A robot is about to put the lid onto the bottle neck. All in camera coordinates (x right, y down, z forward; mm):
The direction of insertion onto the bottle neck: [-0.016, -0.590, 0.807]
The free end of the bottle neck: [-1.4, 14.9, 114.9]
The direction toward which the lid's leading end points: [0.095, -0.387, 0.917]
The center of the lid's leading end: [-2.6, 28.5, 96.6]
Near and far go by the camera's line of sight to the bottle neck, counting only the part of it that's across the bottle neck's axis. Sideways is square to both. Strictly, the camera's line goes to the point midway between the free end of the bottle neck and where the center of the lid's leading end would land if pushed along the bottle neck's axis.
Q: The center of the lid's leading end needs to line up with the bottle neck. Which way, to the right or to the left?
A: right
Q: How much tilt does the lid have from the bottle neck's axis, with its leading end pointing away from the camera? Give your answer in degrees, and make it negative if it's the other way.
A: 13
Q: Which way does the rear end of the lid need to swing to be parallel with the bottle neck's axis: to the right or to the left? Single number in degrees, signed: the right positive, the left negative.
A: 6
